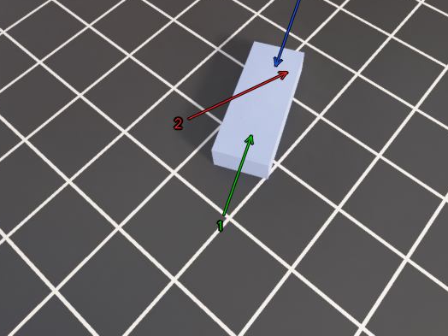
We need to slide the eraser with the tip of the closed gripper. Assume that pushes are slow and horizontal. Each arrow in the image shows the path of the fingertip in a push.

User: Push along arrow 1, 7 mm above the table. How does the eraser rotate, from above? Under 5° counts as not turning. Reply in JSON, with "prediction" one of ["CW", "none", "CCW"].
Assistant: {"prediction": "none"}
